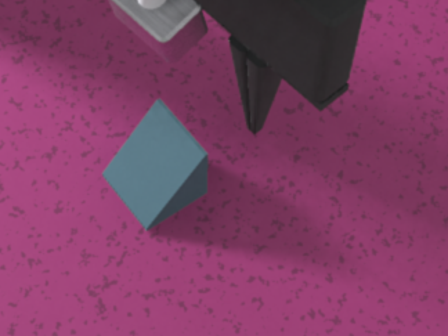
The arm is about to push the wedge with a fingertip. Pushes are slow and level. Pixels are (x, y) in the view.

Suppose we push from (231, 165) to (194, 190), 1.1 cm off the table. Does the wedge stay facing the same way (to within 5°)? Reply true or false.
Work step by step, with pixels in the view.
In the view, it goes mostly left.
The center of mass is at (162, 165).
The push's line passes below the center of mass.
Pushing left, below the center of mass, turns it clockwise.
Answer: false
